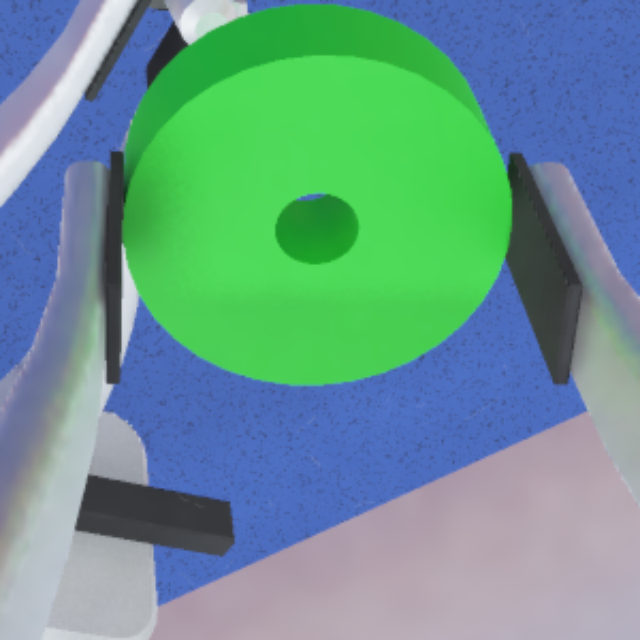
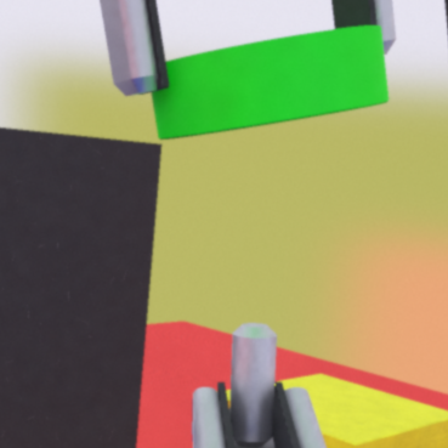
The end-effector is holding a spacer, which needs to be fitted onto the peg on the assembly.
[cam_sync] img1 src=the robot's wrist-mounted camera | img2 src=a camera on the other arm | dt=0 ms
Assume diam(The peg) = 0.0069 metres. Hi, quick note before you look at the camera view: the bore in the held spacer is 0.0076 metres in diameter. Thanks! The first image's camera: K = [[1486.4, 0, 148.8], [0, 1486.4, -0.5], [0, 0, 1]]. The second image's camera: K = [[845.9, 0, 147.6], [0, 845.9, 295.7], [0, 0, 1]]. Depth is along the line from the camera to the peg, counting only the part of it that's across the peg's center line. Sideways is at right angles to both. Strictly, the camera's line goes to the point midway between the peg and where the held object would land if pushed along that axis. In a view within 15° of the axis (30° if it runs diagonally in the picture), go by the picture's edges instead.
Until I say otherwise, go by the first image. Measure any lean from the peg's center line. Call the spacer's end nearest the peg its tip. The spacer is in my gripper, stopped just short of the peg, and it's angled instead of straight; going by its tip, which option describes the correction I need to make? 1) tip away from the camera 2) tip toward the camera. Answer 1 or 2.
2
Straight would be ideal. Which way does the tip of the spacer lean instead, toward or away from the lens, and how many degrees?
Away from the lens, 6°
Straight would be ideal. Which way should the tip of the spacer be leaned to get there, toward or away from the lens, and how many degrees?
Toward the lens, 6°
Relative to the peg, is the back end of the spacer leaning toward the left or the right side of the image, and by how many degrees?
Toward the left side, 10 degrees
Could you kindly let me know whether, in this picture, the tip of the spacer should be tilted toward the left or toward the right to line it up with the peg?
The tip should be tilted toward the left.
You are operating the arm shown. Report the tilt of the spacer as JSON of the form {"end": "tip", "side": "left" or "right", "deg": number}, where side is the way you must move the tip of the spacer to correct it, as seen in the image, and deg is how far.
{"end": "tip", "side": "left", "deg": 10}
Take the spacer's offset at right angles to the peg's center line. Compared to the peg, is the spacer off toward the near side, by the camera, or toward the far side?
Toward the far side, 1 mm.
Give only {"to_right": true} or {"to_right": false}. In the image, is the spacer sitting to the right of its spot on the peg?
{"to_right": true}
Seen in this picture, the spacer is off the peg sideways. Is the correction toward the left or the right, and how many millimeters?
Toward the left, 1 mm
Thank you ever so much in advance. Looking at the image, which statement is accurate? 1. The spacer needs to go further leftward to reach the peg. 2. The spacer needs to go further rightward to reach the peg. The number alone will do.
1
